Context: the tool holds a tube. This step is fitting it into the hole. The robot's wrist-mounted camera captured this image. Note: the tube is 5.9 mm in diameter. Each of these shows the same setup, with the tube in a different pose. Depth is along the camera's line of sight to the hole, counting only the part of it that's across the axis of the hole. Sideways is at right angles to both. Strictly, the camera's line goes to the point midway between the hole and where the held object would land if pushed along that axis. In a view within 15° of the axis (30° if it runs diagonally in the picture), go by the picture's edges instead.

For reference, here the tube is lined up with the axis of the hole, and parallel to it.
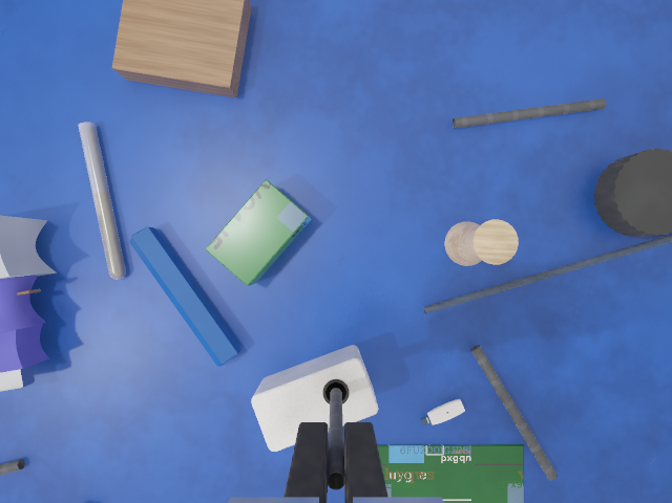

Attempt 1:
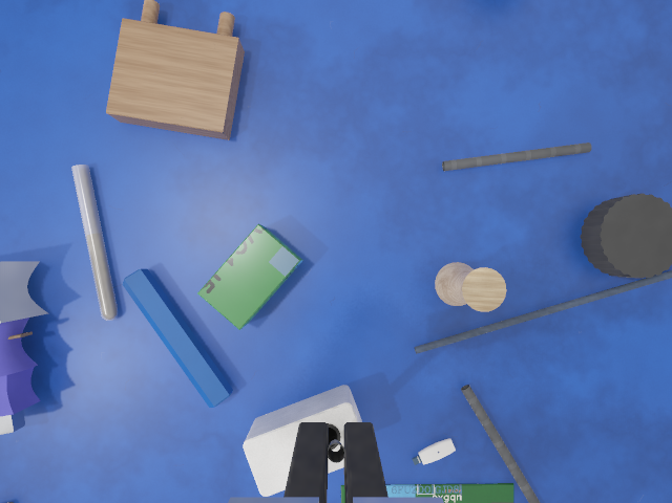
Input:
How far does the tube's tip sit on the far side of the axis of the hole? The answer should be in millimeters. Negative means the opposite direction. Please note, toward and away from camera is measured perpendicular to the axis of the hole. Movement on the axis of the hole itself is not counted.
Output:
1.1

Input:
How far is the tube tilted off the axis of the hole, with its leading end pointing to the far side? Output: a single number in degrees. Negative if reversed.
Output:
21

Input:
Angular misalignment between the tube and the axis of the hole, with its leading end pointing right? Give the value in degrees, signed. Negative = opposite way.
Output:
0

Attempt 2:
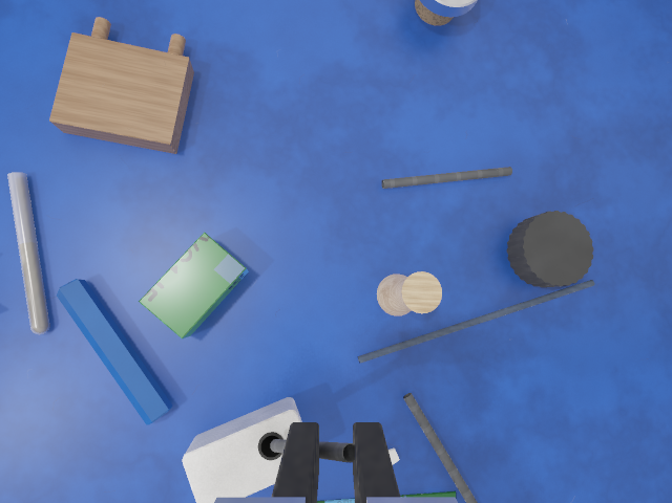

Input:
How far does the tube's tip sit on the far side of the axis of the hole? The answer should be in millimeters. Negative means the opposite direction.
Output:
-2.9

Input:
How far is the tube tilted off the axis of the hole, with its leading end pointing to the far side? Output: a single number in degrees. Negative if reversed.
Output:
14

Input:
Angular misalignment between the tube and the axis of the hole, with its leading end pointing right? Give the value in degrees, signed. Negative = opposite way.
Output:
-15

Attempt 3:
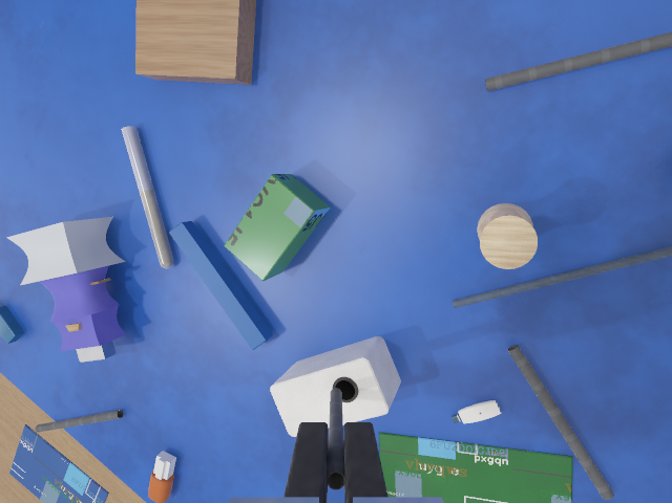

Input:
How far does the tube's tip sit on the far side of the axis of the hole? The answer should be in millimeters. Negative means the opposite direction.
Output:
3.6

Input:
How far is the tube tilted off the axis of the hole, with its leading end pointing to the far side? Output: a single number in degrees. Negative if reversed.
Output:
18

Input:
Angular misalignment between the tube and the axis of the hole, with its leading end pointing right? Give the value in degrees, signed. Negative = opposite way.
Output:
-10

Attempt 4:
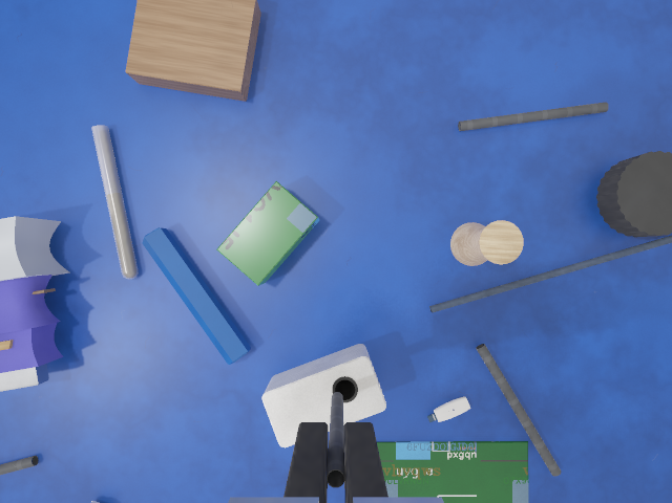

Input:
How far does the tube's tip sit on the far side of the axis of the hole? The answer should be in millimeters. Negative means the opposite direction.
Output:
1.9

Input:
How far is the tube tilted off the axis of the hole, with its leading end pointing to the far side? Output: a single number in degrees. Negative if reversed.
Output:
2

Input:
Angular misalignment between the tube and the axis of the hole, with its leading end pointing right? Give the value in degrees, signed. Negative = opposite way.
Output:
0

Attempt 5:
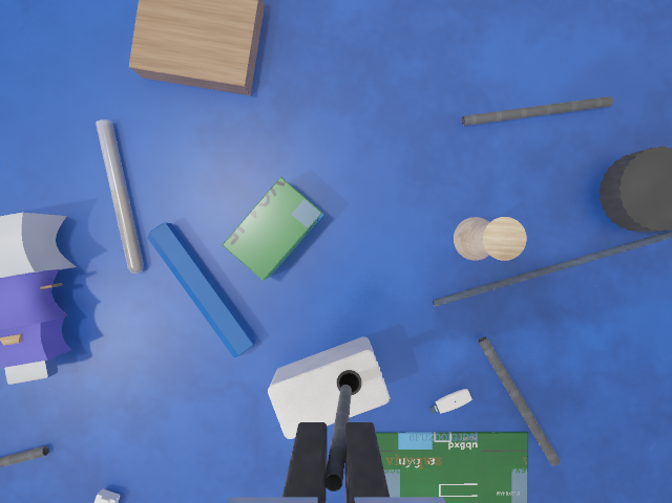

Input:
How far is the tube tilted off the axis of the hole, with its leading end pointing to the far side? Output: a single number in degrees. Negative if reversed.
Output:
0

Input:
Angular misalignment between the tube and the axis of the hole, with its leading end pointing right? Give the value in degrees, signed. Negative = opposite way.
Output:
4

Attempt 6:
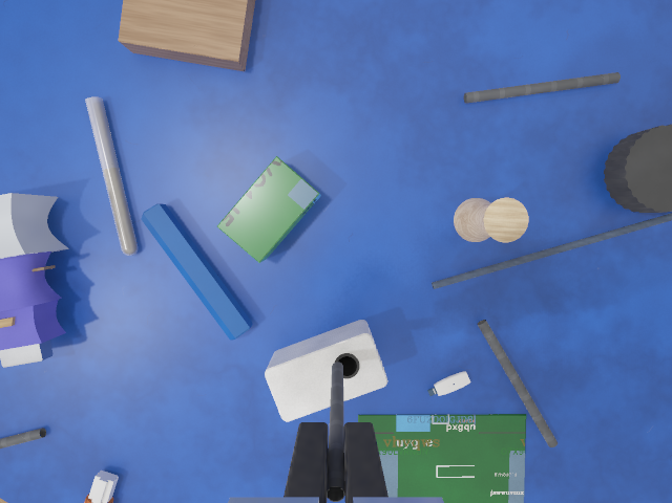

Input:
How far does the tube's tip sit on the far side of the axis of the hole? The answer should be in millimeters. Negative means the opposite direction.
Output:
-2.9

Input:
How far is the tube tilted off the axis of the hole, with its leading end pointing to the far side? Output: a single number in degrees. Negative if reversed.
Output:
-8

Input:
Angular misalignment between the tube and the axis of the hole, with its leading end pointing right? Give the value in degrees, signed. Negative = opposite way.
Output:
1

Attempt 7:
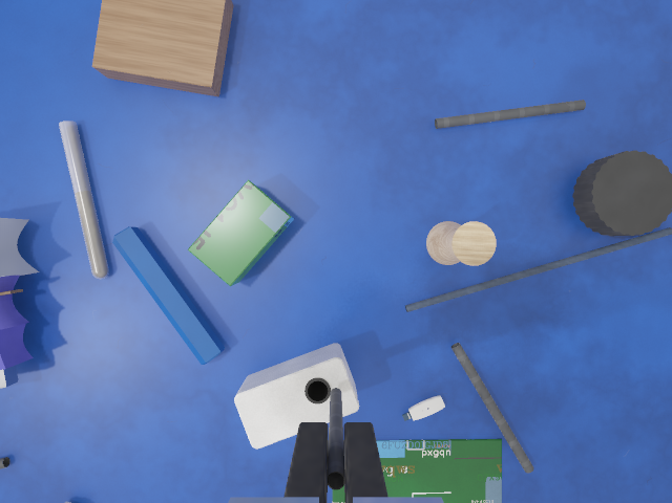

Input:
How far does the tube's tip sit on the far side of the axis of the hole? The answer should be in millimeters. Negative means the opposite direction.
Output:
-0.6

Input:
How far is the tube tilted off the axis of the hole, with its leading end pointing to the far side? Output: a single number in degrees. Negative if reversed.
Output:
1

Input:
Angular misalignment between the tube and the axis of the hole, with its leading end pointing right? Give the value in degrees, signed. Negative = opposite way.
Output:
1
